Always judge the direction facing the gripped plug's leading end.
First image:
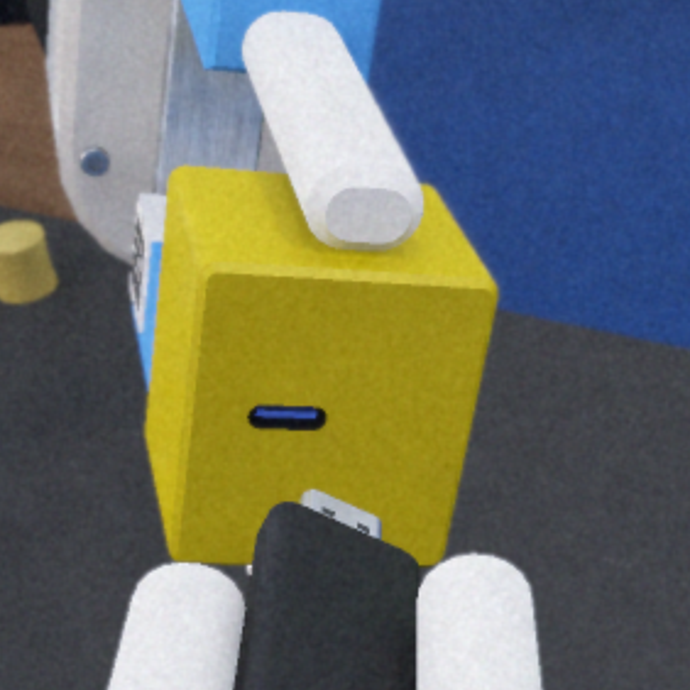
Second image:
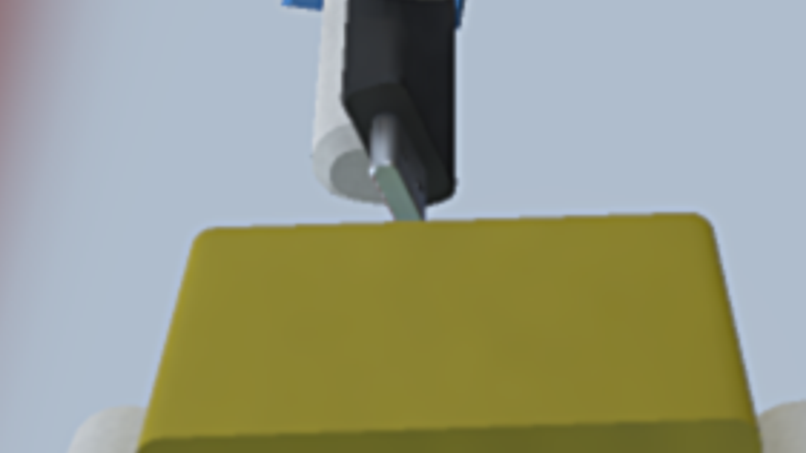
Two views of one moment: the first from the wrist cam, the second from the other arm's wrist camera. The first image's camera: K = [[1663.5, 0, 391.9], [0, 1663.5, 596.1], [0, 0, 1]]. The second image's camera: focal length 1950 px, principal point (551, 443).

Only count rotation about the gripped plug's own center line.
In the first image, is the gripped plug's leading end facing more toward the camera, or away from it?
away
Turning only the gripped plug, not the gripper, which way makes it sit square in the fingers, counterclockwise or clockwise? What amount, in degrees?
30° clockwise
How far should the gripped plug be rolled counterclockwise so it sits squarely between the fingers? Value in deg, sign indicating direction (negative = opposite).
-30
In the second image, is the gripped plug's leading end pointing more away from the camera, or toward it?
toward
